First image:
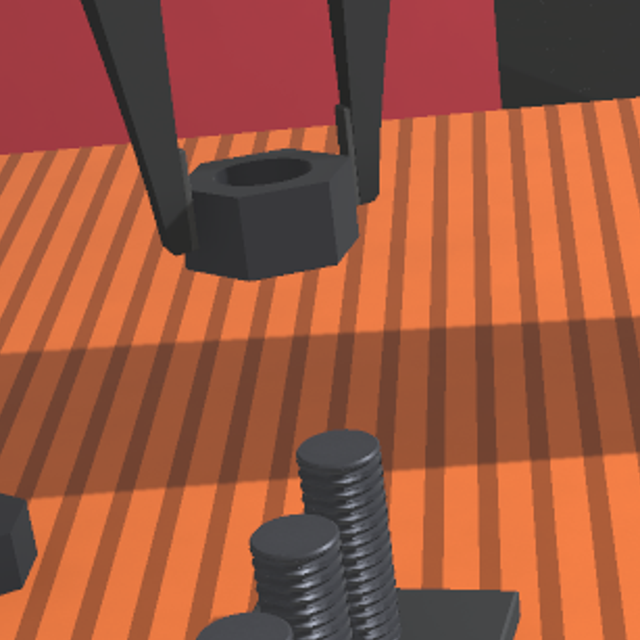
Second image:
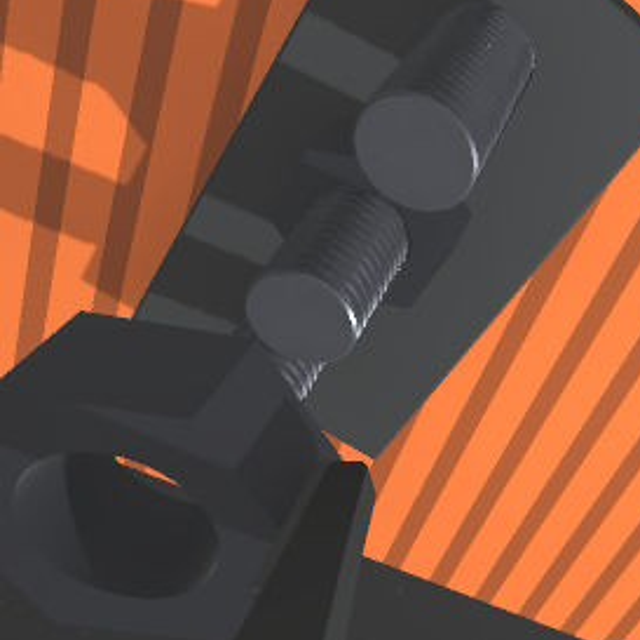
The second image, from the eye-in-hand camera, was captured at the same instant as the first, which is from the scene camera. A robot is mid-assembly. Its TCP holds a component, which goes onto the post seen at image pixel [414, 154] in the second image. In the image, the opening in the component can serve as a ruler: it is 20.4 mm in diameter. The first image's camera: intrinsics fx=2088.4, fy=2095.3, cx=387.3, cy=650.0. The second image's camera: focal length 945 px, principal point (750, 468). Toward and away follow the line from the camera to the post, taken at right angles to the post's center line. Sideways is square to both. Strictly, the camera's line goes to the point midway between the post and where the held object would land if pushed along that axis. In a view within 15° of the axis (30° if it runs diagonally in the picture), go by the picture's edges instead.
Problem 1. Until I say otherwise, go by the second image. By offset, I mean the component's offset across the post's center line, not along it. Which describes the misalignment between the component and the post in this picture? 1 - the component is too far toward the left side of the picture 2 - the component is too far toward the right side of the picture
1

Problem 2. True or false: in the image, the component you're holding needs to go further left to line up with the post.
False

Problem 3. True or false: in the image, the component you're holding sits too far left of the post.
True

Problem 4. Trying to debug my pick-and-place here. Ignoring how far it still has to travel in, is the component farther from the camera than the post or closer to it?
Farther

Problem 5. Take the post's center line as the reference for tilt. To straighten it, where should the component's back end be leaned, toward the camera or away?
It should be leaned away from the camera.

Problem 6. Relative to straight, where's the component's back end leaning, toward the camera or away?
It's leaning toward the camera.

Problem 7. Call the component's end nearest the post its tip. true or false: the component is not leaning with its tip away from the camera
false
